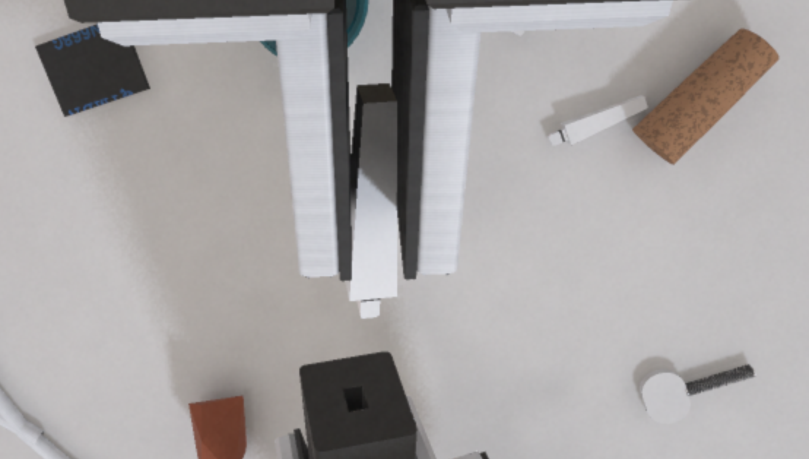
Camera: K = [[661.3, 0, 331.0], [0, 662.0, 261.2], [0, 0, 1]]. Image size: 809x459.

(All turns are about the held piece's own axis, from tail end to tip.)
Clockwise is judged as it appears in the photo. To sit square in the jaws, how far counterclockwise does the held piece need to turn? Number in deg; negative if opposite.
-8.6
